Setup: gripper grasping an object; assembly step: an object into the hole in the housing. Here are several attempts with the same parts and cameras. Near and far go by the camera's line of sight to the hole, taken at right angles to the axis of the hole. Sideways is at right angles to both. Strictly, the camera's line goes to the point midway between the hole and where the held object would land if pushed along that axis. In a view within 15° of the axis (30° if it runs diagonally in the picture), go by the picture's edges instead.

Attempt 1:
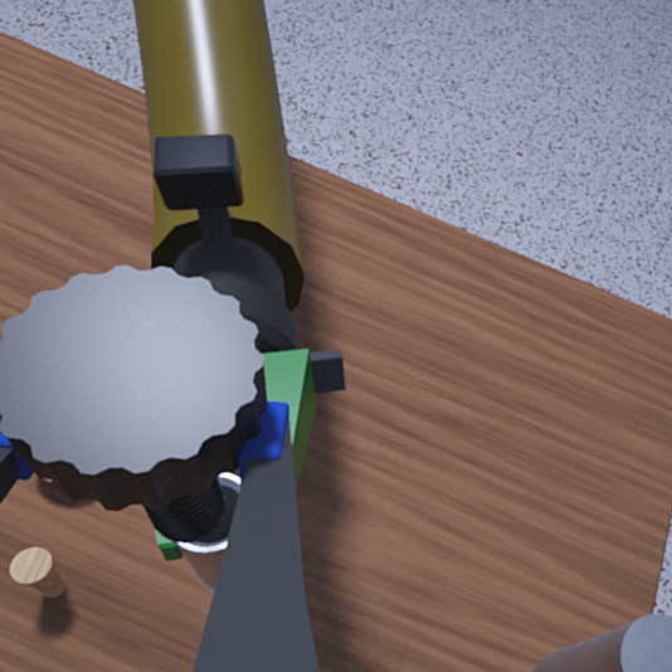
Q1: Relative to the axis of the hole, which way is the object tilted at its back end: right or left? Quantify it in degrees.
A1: 4 degrees right

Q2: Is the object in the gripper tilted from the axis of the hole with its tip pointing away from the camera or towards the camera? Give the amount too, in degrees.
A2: 3 degrees away

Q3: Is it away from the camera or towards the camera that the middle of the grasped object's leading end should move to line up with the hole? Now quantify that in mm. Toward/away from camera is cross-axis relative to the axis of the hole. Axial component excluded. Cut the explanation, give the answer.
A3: 7 mm away

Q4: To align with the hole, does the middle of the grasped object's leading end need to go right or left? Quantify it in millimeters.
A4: 5 mm right
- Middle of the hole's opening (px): (210, 510)

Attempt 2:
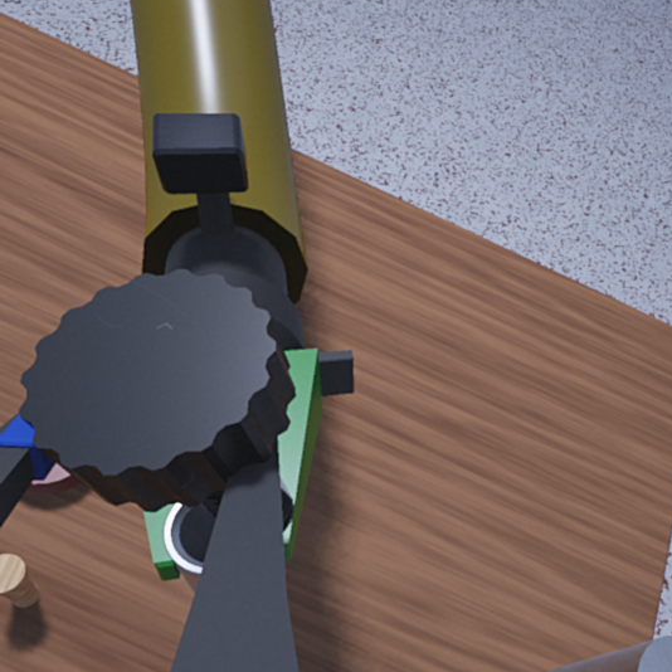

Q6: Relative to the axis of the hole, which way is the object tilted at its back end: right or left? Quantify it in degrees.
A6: 10 degrees left

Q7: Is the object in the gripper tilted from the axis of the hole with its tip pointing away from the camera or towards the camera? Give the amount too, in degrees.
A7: 5 degrees towards

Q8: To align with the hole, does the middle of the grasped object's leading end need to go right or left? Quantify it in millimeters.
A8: 13 mm left
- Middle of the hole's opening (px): (215, 526)

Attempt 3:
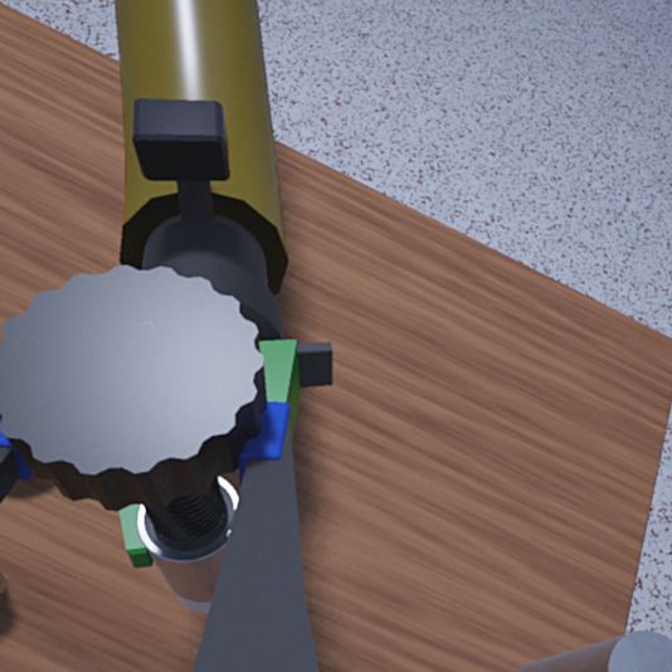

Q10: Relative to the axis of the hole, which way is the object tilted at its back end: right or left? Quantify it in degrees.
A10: 0 degrees

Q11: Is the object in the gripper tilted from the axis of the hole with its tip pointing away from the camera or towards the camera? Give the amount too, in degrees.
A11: 0 degrees

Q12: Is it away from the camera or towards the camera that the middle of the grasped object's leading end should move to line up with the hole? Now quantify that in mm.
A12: 0 mm

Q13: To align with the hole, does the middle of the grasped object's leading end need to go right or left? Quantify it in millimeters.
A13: 0 mm
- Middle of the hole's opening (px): (189, 514)

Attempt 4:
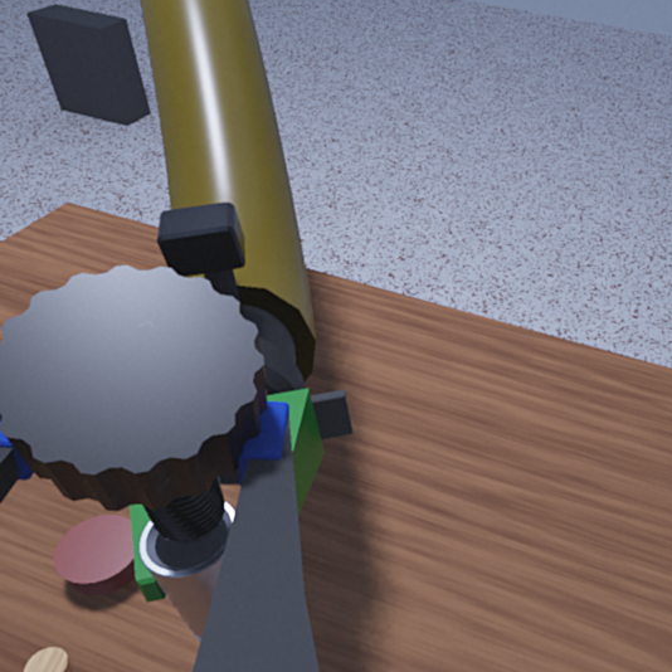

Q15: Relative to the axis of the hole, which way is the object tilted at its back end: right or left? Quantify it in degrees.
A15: 3 degrees right

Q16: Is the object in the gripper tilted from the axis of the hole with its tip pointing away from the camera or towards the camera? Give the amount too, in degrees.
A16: 17 degrees away

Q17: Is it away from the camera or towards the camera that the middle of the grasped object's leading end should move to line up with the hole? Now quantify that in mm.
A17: 1 mm towards

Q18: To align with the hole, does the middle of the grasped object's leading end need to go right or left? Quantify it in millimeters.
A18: 3 mm left
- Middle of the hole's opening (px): (189, 533)

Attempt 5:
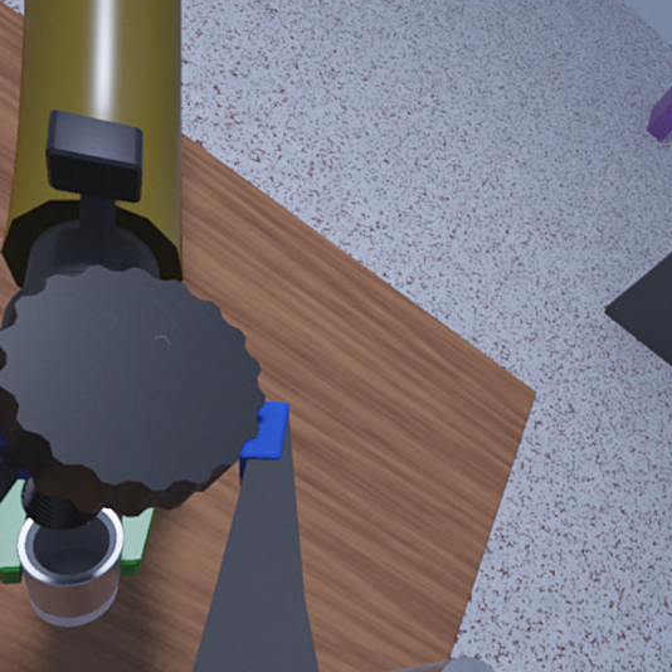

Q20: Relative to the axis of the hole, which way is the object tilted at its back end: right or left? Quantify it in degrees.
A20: 12 degrees right

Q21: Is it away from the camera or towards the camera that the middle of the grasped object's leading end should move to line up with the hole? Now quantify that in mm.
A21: 3 mm towards

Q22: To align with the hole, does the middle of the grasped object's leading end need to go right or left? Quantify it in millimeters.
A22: 2 mm right
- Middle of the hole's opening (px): (72, 540)

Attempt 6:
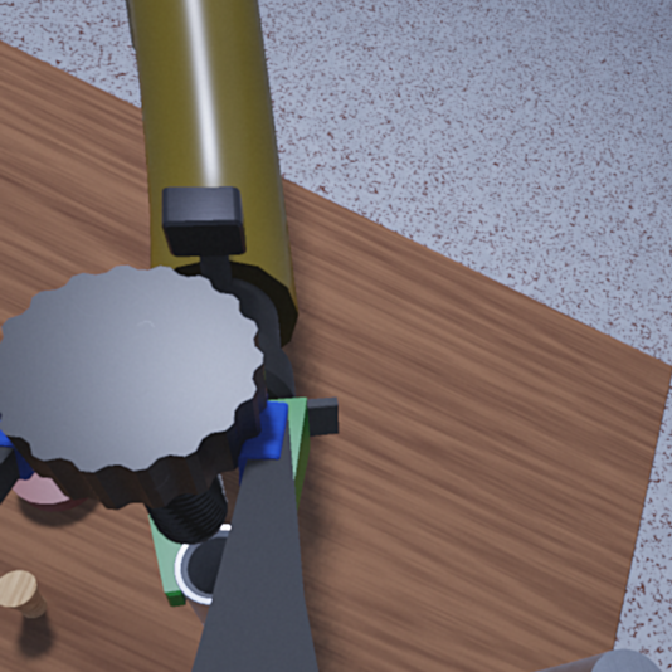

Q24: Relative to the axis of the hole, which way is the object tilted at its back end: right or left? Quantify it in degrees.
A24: 1 degree right

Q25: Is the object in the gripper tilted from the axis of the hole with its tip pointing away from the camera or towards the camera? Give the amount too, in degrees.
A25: 1 degree towards

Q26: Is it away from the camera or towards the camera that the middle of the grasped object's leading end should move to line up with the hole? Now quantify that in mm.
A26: 2 mm towards

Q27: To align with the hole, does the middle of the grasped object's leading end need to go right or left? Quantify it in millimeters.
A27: 1 mm right
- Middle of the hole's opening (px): (218, 563)

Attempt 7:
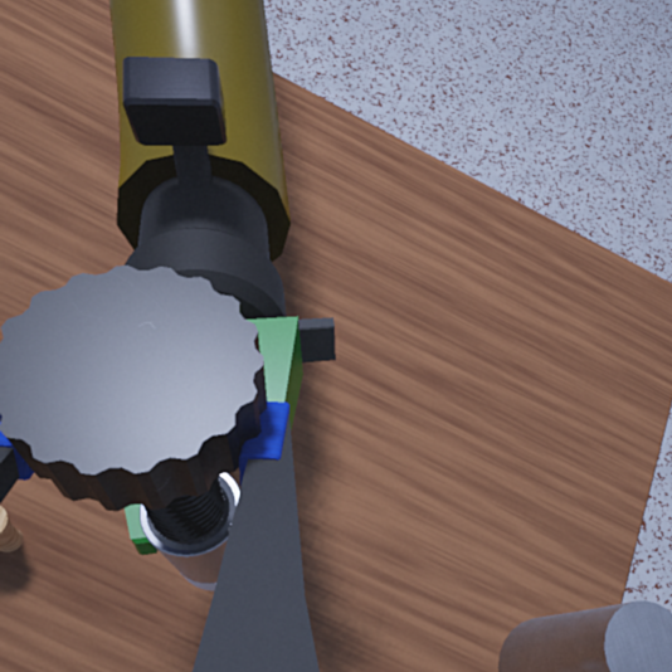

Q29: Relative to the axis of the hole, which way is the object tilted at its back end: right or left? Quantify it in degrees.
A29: 1 degree right

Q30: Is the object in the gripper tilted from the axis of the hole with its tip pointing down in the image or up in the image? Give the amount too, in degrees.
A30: 6 degrees down

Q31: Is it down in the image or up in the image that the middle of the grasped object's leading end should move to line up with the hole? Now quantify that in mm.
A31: 2 mm up
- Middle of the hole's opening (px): (191, 507)

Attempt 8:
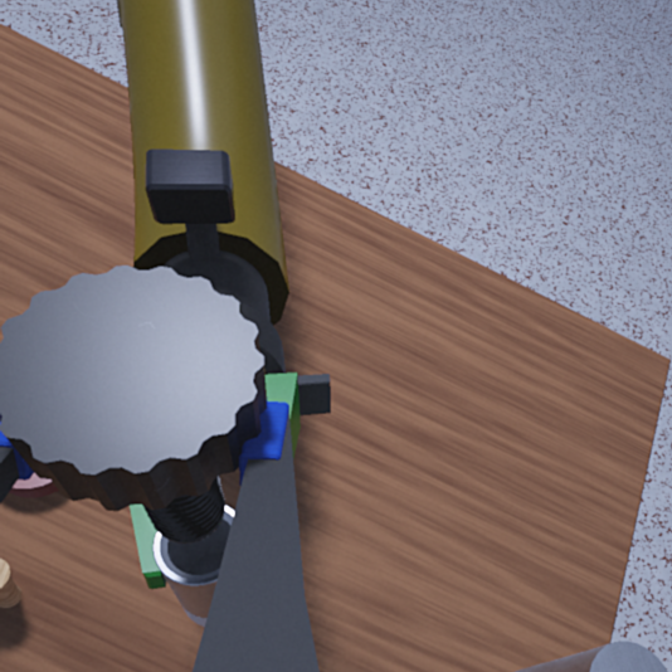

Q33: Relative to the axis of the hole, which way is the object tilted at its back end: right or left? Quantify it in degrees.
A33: 0 degrees

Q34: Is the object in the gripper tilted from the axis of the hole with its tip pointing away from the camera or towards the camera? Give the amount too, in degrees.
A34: 0 degrees

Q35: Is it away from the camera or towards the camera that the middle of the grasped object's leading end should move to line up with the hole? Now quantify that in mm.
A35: 0 mm

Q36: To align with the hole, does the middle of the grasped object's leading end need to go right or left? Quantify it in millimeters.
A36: 0 mm
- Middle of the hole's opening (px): (200, 541)
